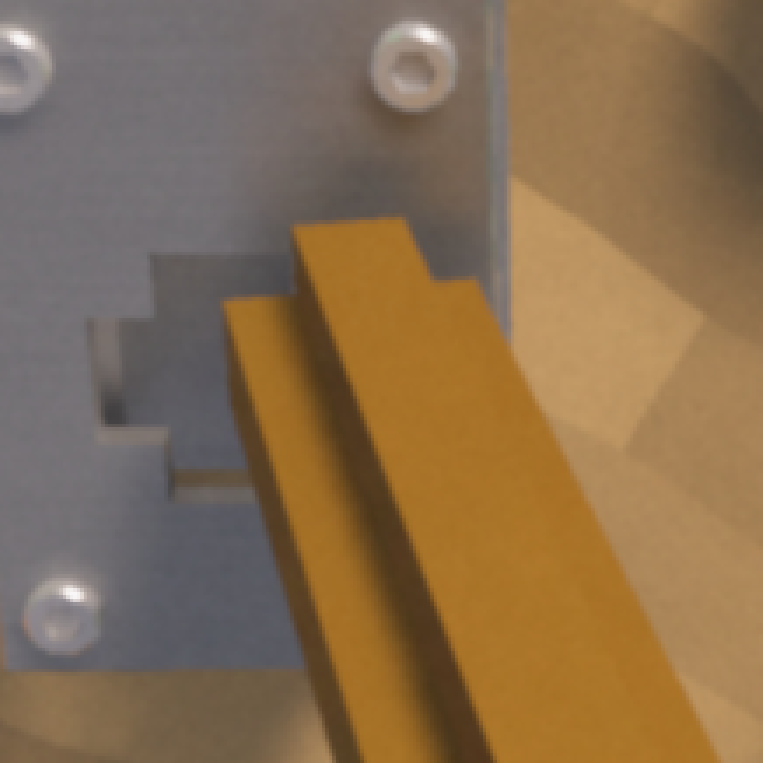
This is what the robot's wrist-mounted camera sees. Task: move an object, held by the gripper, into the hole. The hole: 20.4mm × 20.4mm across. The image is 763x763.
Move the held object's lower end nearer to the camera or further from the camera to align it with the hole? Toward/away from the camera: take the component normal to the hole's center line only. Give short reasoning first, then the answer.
Tip at (352, 340), hole at (228, 381)
Gap along the axis ≈ 8.1 mm
Pushed straight in, it lands at (359, 296)
Its miss has a component of 111.7 px nearer to the camera
Scale that way ≈ 12.4 px/mm
Offset = 111.7 / 12.4 = 9.0 mm
Answer: further
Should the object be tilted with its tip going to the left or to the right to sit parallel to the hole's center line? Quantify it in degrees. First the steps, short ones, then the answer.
Tip at (352, 340)
50 mm back along its center line: (493, 697)
If it were straight, that would be at (290, 700)
The difference has a component of 197.9 px to the right
At about 17.98 px/mm, that's 197.9 / 17.98 = 11.0 mm
Its back end leans asin(11.0 / 50) = 13° that way, so its tip points to the left
Answer: right, 13 degrees
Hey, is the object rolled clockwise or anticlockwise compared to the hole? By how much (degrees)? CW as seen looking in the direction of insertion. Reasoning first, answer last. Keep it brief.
Across its tip, its midline runs from (225, 351) to (476, 329)
Matched to the hole, that would run from (226, 352) to (476, 328)
So it's rolled about 0°
Answer: 0 degrees
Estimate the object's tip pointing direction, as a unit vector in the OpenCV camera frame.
[-0.22, -0.47, 0.85]
